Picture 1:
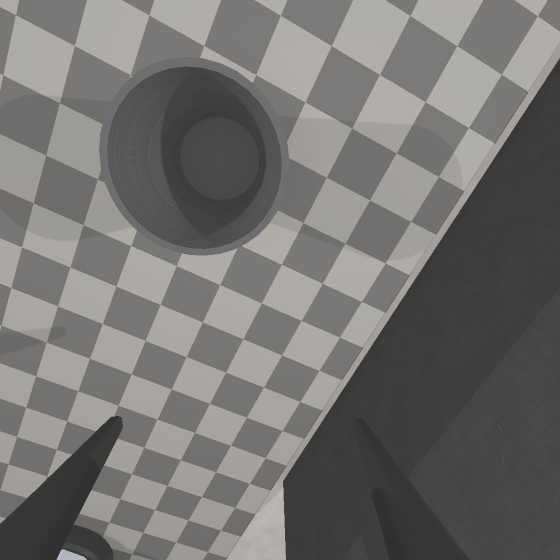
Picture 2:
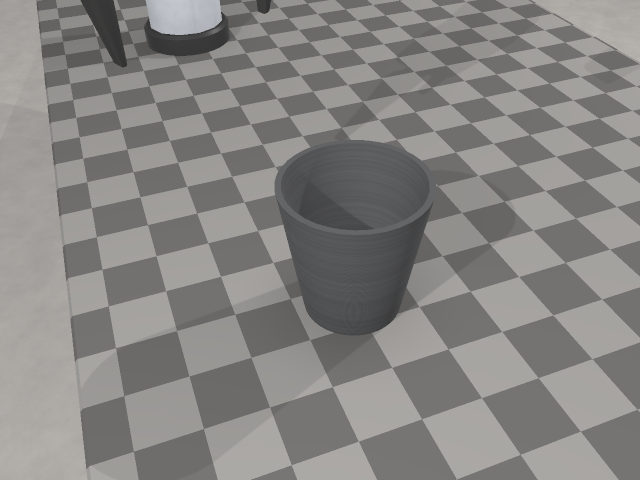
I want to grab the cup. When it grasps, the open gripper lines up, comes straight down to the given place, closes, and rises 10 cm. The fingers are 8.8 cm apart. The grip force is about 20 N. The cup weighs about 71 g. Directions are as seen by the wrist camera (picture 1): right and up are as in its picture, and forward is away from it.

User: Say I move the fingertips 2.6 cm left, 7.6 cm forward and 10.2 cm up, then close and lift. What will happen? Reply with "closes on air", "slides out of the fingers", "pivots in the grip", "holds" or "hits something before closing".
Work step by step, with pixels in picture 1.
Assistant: Open fingertips: (135, 199) and (284, 203)
Their height above the table: 4.3 cm
Way in: clear.
The fingers overlap it by 4.5 cm from their tips.
Width at the pads: 7.5 cm
Once gripped, the pads press on it about 10° from head-on.
Weight: about 71 g
Center of mass: (211, 161), 2.3 cm horizontally from the middle of where it's gripped
The pads can hold that.
Answer: holds
